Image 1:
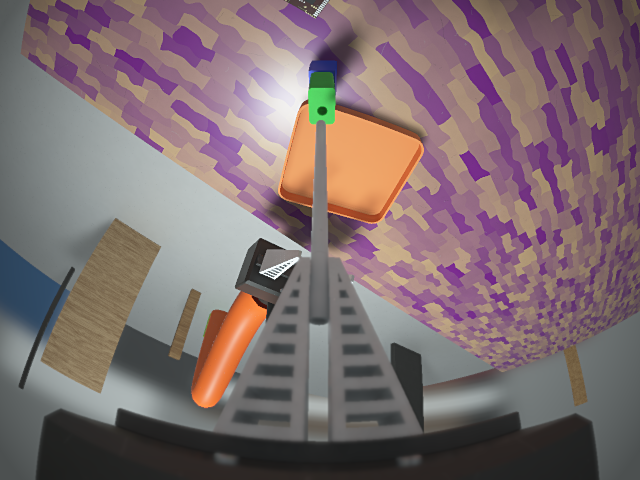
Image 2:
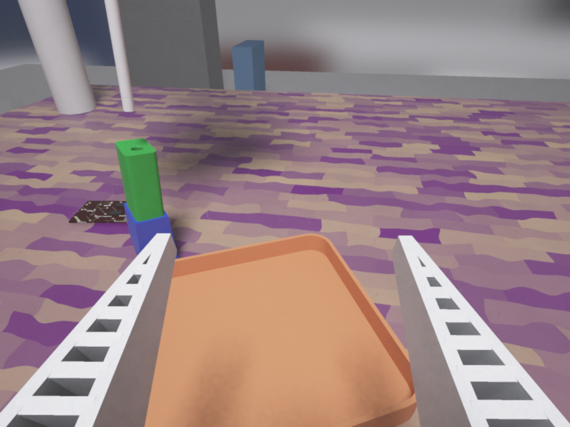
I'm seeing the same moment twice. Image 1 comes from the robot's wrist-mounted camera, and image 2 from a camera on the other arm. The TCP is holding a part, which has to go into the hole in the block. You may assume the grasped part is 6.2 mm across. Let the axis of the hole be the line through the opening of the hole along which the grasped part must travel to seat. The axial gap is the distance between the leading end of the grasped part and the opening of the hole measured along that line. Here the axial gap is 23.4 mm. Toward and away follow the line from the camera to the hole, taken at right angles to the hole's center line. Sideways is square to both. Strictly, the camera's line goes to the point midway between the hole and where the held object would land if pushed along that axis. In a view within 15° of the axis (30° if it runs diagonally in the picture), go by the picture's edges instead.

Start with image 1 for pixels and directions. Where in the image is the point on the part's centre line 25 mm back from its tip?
[320, 142]
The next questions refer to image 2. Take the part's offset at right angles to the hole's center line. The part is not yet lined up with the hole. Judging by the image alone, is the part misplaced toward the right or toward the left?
Toward the left
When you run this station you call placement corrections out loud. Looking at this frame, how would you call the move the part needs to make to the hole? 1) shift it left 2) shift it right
2
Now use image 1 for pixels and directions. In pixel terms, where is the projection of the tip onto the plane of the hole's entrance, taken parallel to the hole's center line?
[321, 110]
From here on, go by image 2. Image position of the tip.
[129, 110]
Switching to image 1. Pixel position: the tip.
[320, 124]
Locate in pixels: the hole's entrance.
[322, 110]
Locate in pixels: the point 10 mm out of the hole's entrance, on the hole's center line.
[322, 116]
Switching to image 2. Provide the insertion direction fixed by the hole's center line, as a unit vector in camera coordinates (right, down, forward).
[-0.06, 0.86, 0.51]
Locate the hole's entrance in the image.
[137, 148]
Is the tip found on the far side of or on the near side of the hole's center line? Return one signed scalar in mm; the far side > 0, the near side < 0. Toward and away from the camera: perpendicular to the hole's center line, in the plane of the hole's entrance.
0.0
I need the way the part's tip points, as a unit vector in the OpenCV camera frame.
[-0.07, 0.86, 0.51]
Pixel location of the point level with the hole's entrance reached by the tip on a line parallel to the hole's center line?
[135, 148]
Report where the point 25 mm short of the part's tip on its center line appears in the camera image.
[121, 64]
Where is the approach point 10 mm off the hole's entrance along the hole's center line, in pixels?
[134, 132]
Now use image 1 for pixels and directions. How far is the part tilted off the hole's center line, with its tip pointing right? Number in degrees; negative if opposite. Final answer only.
0
